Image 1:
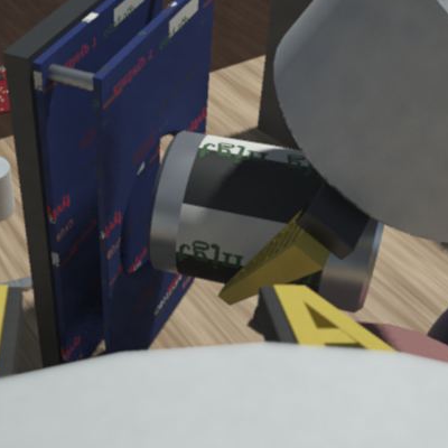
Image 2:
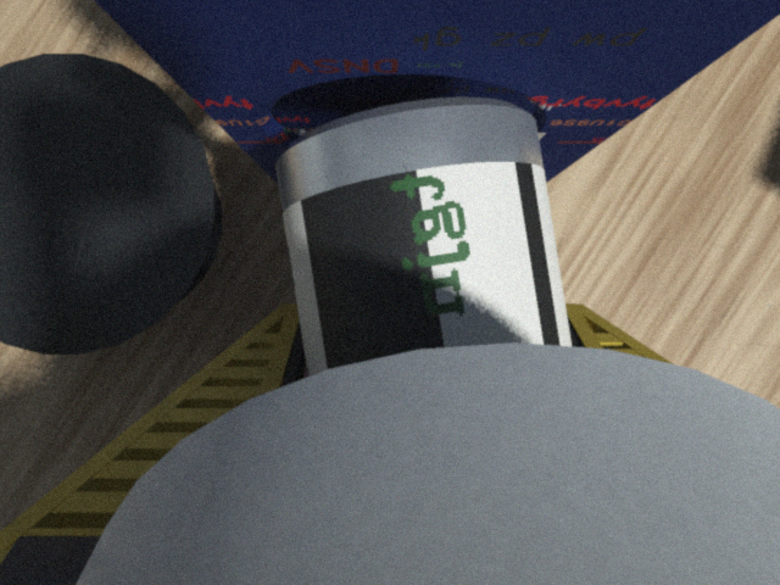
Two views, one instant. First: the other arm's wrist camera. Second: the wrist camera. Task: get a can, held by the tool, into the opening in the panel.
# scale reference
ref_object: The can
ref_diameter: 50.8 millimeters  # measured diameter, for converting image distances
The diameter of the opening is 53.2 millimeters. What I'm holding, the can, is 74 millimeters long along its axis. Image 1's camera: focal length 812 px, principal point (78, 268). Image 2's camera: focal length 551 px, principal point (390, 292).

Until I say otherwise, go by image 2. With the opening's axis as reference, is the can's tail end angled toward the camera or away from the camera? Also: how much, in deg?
away, 1 deg

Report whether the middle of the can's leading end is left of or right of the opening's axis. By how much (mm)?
right, 0.3 mm

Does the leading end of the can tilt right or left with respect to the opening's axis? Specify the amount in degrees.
left, 9 deg

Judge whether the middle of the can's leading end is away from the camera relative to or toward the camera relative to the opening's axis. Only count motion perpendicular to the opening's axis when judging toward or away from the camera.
toward
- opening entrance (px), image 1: (156, 206)
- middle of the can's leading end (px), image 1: (165, 199)
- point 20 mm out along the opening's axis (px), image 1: (206, 221)
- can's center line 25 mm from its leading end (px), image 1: (233, 213)
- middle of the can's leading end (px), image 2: (403, 142)
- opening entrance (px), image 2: (402, 130)
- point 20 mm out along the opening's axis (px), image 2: (402, 227)
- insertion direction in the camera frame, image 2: [0.00, -1.00, 0.01]
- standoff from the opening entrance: 3.8 mm
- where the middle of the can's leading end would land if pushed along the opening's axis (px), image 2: (403, 123)
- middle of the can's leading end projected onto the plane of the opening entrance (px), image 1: (156, 196)
